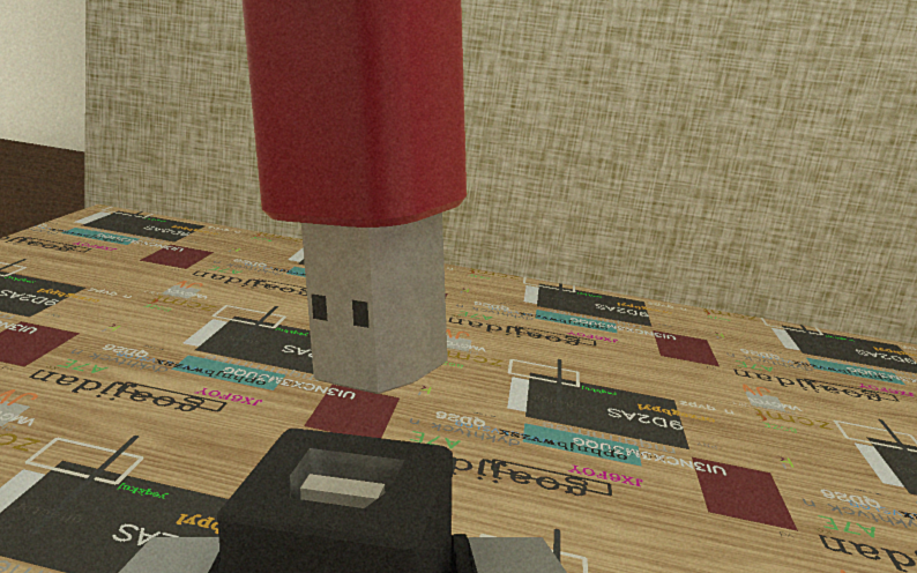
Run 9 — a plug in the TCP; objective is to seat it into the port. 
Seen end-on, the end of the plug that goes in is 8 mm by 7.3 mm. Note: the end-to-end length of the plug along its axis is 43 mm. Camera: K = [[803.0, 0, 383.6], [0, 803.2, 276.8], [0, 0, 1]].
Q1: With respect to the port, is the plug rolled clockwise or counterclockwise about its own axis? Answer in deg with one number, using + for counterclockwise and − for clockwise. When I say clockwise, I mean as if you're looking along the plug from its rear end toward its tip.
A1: -19.4

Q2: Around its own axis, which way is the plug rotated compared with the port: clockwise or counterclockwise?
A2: clockwise

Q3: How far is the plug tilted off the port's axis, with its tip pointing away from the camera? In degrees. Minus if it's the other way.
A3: -1.8

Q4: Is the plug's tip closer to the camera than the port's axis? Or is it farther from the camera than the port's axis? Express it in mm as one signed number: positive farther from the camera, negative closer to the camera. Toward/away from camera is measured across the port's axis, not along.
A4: -2.6

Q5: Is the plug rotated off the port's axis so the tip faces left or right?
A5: right

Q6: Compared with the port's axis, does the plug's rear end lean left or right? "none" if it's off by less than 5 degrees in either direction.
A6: none
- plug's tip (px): (375, 371)
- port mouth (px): (342, 477)
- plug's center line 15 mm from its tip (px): (362, 166)
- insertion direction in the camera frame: [0.01, 0.96, 0.29]
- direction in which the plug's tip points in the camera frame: [0.05, 0.96, 0.26]
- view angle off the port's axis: 59.4 degrees
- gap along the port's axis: 10.2 mm
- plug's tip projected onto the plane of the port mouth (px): (377, 494)
